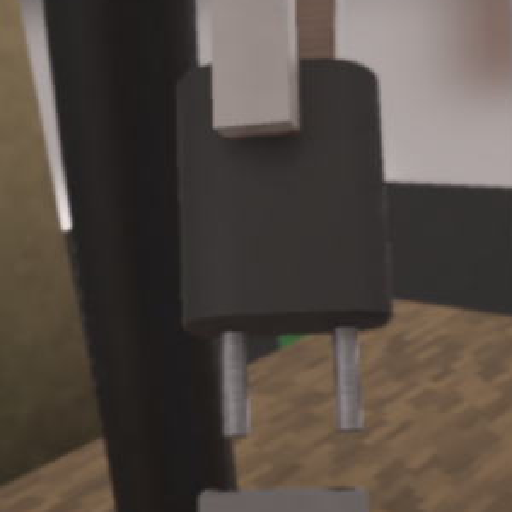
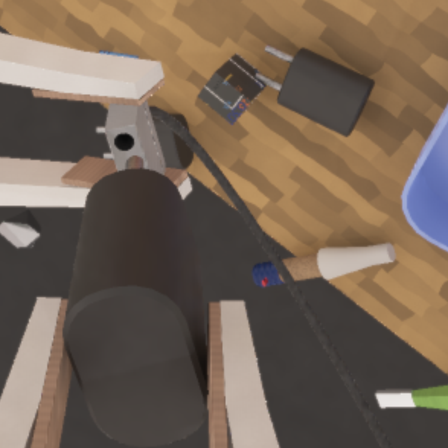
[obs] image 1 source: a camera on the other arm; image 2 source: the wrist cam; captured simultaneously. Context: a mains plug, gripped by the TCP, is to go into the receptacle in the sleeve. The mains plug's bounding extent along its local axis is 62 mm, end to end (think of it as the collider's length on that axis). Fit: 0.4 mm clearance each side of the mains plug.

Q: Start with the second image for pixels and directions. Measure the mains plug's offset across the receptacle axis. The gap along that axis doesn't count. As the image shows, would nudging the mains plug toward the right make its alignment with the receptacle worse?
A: Yes
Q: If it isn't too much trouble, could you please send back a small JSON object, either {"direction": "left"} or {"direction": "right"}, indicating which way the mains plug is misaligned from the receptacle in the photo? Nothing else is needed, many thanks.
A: {"direction": "right"}
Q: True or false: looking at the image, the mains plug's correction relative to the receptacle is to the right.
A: False
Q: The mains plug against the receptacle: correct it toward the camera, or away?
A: toward the camera
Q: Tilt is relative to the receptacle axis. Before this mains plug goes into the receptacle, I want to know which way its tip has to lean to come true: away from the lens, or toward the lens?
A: Toward the lens
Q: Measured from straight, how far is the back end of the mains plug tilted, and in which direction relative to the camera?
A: 2°, toward the camera
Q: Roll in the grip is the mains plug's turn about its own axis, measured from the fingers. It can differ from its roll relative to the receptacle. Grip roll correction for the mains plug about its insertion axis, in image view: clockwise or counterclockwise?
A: clockwise
